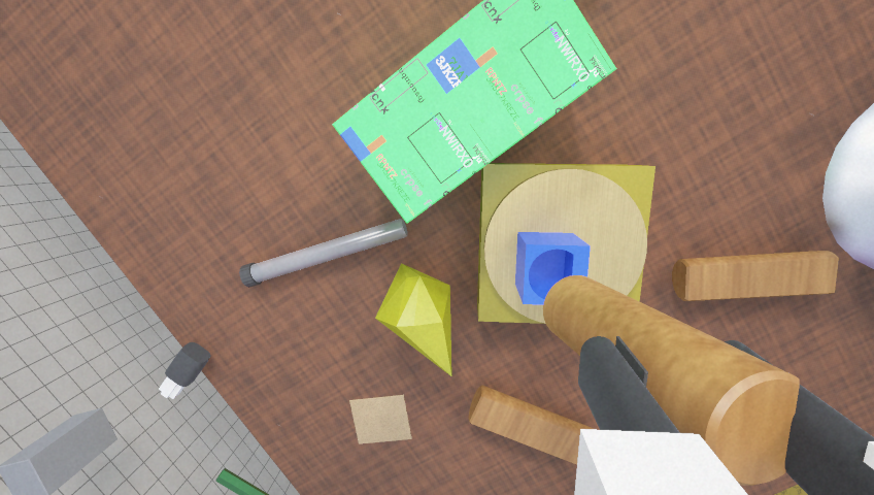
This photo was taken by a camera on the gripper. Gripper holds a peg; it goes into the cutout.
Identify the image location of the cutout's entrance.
(555, 275)
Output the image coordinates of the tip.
(572, 306)
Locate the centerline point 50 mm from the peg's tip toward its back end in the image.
(663, 365)
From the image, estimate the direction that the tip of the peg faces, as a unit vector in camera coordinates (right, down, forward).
[-0.16, -0.17, 0.97]
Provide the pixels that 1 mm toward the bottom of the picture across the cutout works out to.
2.1
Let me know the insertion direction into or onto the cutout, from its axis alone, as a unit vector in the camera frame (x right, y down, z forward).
[0.06, -0.22, 0.97]
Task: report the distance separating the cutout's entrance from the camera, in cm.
20.8 cm
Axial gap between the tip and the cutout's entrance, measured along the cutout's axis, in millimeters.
41 mm
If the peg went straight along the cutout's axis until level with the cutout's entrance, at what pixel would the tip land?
(550, 275)
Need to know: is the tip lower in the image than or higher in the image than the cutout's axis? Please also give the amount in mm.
0 mm
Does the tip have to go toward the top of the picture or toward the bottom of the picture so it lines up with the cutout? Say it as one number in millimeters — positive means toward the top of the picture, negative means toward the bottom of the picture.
0
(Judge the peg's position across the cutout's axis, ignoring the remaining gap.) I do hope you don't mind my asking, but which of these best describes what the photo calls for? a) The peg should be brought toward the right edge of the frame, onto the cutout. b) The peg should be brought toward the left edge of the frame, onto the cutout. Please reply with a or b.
a
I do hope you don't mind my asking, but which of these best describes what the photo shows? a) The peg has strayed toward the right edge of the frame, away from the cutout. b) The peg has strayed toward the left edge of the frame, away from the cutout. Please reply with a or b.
b
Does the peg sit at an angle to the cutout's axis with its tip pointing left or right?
Left
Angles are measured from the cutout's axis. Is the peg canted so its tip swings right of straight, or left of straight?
Left
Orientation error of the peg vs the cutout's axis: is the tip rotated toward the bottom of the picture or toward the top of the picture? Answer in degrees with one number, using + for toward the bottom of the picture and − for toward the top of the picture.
2.4
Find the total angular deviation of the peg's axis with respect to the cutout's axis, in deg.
13.0°
